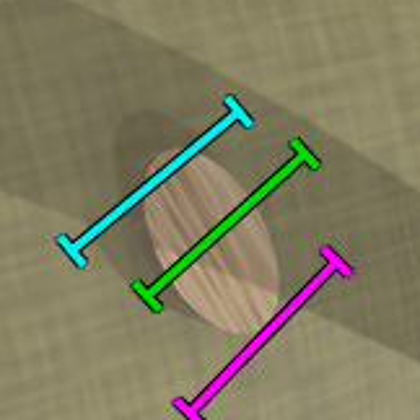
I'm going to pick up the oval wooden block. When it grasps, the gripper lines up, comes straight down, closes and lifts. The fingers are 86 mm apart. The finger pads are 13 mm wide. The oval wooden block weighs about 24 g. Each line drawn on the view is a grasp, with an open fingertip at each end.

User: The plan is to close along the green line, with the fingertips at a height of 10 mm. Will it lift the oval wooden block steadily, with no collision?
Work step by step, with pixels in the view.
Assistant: Open fingertips: [147, 296] and [305, 153]
Way in: clear.
The fingers overlap it by 6 mm from their tips.
Width at the pads: 43 mm
Once gripped, the pads press on it head-on.
Weight: about 24 g
Center of mass: [205, 242], 0 mm horizontally from the middle of where it's gripped
The pads can hold that.
Answer: Yes
